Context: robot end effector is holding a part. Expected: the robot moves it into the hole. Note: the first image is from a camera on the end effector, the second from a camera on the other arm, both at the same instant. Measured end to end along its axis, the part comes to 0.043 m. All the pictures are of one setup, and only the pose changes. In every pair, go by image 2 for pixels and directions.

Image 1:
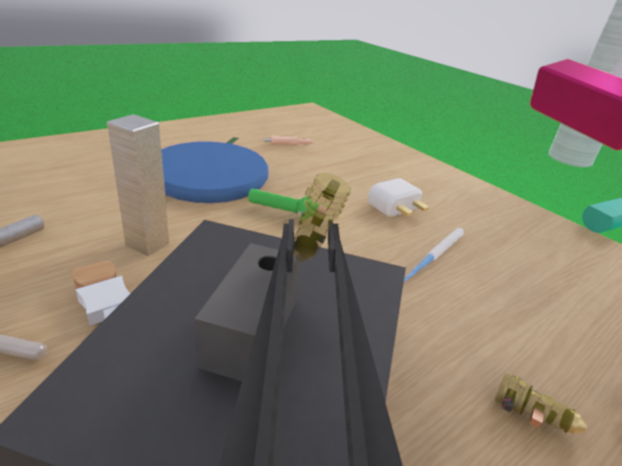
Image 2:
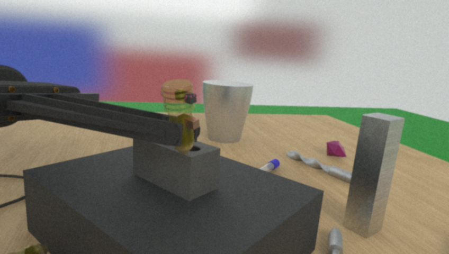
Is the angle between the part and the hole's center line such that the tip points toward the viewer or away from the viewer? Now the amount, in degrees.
away, 13 degrees
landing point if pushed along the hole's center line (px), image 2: (184, 155)

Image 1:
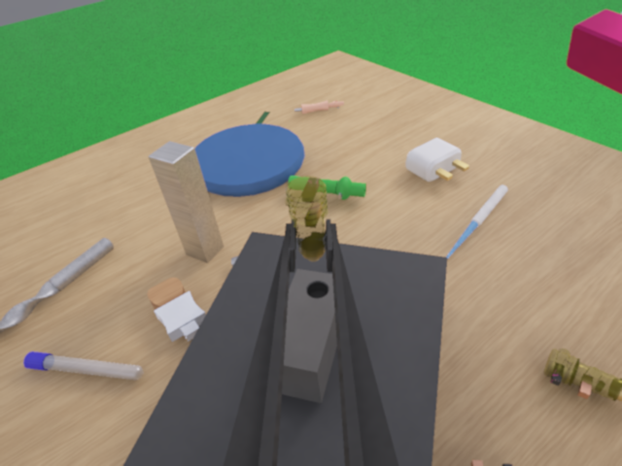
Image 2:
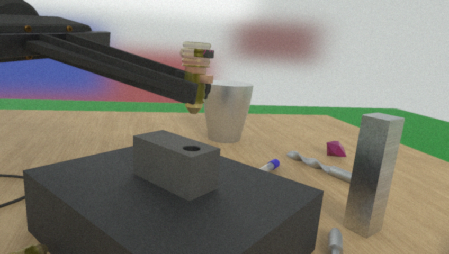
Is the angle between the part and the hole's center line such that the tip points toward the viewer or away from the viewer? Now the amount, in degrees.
0 degrees
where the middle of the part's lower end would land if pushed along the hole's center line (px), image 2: (191, 148)

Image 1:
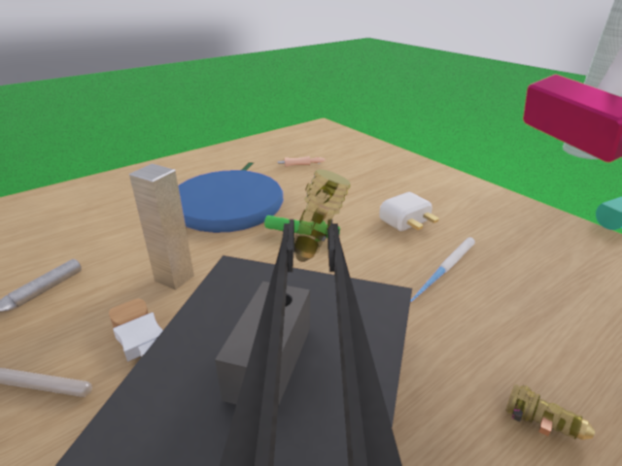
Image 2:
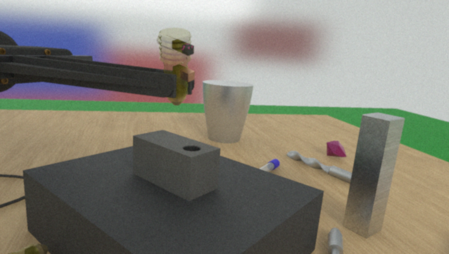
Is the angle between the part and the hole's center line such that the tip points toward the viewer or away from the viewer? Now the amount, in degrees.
away, 22 degrees
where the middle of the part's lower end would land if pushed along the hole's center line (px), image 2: (174, 151)
